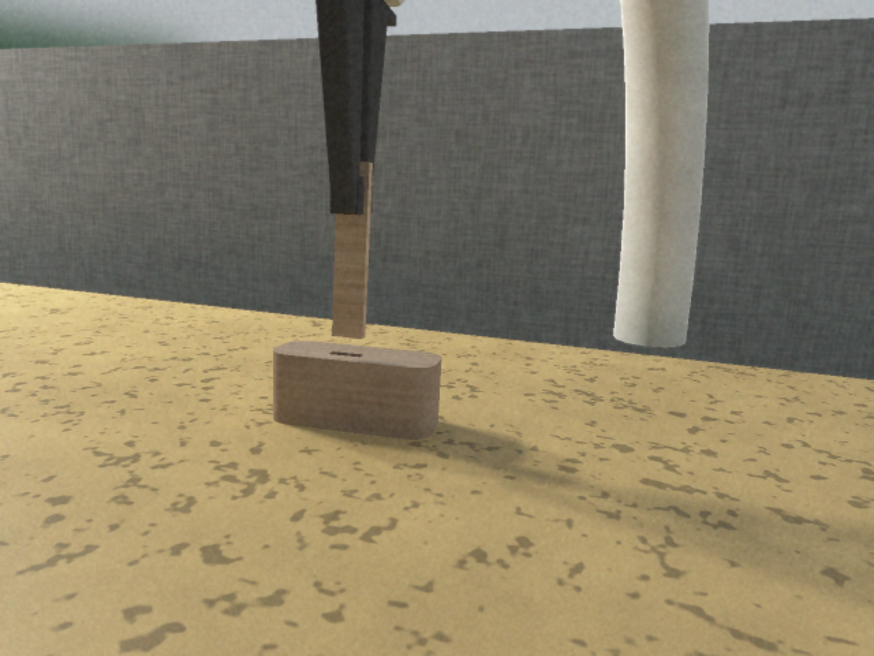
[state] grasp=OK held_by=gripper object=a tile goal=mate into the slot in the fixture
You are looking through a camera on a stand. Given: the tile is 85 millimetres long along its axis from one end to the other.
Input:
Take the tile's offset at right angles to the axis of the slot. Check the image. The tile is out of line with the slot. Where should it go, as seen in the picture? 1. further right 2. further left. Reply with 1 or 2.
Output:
2
